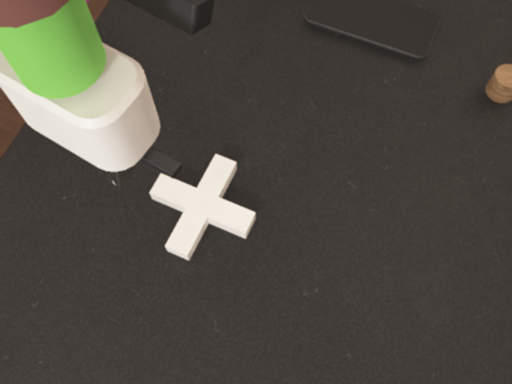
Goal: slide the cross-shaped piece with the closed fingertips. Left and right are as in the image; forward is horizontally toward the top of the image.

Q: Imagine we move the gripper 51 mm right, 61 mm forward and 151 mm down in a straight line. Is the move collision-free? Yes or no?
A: No
